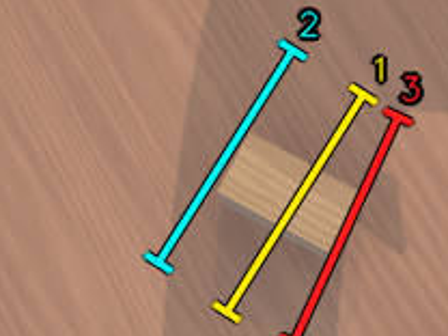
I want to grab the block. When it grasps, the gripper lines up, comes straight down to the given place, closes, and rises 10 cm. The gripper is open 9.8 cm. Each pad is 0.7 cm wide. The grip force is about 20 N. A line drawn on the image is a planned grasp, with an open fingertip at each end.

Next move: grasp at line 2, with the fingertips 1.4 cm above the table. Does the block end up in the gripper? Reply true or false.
false
